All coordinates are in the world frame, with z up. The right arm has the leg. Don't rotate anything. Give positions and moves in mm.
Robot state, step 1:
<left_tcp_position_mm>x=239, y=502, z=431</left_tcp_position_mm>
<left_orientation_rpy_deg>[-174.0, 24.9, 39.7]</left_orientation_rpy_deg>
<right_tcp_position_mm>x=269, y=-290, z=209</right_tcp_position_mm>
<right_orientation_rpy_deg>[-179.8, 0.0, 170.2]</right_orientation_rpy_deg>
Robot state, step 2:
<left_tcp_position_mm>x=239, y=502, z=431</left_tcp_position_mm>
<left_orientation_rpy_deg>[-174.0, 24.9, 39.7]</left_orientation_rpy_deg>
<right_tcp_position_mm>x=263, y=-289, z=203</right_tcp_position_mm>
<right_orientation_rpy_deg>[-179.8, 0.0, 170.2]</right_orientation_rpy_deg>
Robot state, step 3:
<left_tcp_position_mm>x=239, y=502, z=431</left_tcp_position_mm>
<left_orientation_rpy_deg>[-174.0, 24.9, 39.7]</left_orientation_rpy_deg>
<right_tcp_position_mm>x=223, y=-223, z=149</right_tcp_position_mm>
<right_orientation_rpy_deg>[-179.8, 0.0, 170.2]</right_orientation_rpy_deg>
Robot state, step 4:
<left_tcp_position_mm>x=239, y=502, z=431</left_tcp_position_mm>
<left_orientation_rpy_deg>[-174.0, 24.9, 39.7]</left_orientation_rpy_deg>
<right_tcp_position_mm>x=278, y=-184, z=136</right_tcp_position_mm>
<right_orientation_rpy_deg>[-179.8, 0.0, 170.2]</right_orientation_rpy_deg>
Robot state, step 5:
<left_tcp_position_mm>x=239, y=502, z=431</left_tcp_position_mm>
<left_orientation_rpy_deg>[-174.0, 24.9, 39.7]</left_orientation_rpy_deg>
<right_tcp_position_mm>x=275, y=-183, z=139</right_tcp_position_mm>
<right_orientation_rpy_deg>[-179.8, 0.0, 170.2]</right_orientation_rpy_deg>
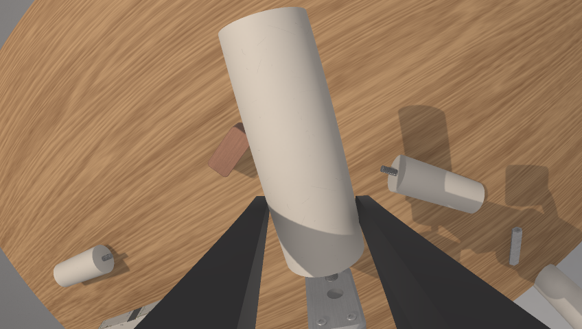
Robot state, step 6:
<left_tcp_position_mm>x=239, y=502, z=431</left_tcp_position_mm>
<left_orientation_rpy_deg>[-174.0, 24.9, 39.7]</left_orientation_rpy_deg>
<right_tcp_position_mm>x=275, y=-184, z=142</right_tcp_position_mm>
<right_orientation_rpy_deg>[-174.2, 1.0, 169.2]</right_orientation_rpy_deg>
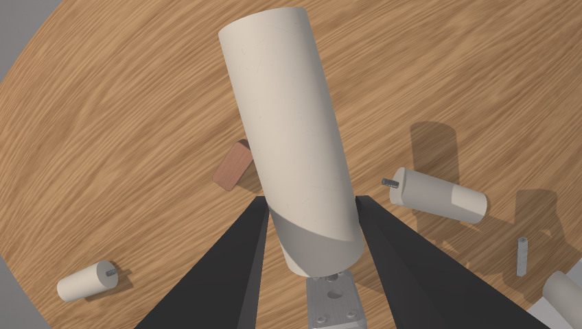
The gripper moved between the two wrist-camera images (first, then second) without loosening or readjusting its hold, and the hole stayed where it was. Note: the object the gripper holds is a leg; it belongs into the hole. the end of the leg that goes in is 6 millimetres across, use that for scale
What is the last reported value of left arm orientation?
[-174.0, 24.9, 39.7]
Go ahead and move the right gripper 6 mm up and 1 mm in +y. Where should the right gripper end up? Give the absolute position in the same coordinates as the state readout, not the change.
x=275, y=-183, z=148
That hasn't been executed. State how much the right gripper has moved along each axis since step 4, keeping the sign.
x=-3, y=0, z=6
